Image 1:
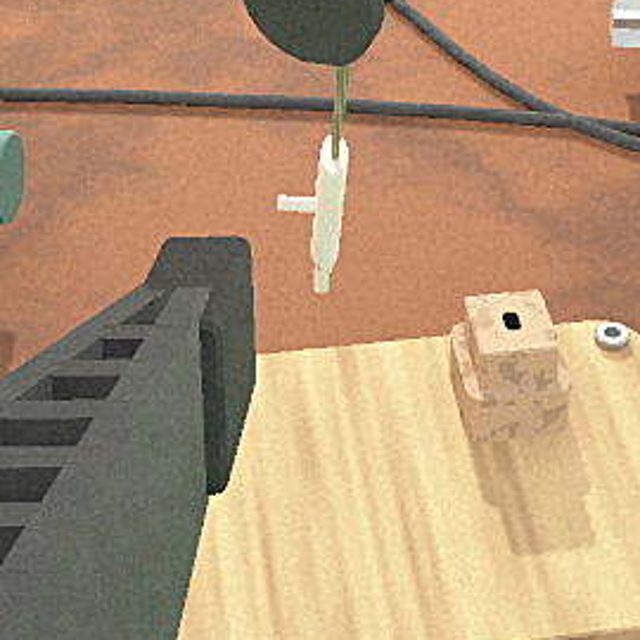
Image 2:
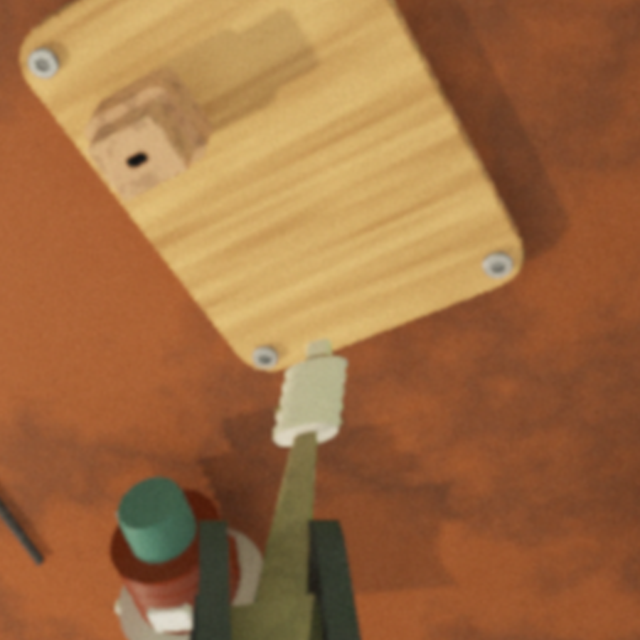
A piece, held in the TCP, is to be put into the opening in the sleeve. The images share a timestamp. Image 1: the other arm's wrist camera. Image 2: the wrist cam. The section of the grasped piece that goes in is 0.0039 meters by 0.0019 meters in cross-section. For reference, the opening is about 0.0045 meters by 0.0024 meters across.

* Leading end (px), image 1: (320, 284)
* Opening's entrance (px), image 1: (511, 320)
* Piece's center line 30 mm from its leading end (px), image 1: (341, 84)
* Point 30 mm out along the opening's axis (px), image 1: (520, 152)
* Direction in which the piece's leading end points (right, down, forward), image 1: [-0.12, 0.84, 0.53]
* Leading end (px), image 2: (319, 344)
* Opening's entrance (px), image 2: (137, 160)
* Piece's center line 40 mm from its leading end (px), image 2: (286, 554)
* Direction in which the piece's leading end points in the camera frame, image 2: [0.19, -0.48, 0.86]
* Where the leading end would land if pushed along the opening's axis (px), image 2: (324, 247)
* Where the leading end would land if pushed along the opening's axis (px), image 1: (324, 431)
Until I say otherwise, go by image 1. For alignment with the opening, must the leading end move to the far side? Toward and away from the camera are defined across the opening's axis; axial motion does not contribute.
Yes
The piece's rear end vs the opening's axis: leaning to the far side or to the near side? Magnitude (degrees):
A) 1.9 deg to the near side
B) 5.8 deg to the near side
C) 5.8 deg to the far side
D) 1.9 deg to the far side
D
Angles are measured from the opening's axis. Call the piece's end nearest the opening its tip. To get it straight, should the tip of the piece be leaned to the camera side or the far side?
Lean it 1.9° to the far side.
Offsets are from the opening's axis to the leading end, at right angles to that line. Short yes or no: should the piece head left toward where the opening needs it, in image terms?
No
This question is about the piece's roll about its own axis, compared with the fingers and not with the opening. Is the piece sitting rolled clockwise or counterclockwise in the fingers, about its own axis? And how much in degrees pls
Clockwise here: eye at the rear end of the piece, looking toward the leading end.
Counterclockwise, 23.9 deg
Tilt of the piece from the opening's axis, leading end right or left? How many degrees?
Left, 5.7 deg
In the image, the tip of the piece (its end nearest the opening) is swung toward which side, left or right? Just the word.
left
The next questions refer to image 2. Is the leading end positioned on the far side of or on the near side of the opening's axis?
Far side
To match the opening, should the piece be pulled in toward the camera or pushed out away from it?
Pulled in
